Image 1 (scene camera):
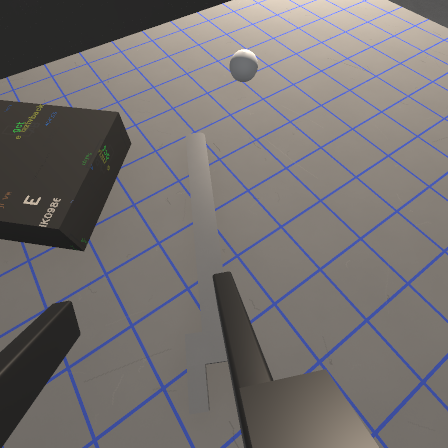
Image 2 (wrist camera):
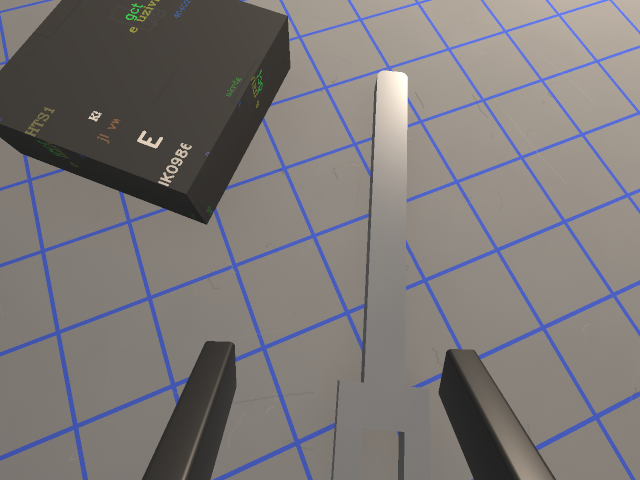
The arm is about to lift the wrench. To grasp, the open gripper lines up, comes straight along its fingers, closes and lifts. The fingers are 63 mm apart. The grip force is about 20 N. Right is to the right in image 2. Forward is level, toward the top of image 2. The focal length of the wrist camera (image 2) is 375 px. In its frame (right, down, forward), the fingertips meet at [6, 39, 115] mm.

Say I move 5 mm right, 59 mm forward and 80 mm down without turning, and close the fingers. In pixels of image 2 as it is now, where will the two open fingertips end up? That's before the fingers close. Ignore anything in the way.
[278, 256] and [390, 261]

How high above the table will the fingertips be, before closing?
8 mm

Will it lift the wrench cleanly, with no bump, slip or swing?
No.
